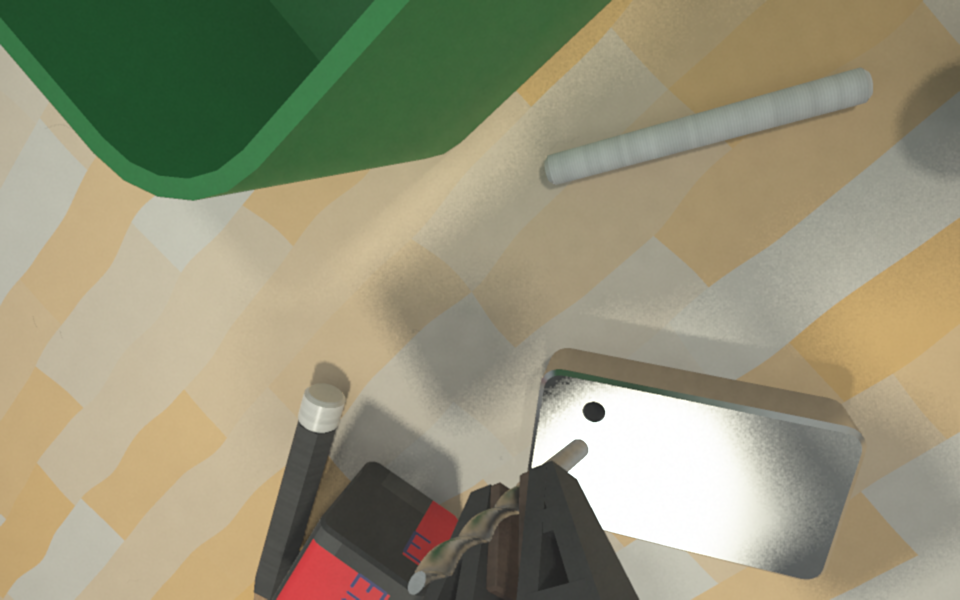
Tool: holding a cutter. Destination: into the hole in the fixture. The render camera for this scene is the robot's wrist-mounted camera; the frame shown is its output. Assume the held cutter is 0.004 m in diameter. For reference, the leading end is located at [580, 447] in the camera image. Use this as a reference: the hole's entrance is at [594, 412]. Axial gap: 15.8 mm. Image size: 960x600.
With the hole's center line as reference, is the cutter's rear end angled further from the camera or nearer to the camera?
Nearer

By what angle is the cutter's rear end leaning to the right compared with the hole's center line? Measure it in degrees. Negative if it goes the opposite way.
-17

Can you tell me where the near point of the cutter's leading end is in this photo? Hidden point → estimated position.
[581, 440]

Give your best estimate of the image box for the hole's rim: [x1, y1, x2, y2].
[582, 402, 605, 422]

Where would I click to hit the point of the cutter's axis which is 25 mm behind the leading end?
[522, 495]

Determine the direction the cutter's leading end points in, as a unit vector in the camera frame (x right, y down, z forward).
[0.50, -0.10, 0.86]

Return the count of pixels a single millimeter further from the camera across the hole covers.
4.2

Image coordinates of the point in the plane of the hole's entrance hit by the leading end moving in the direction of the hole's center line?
[587, 412]
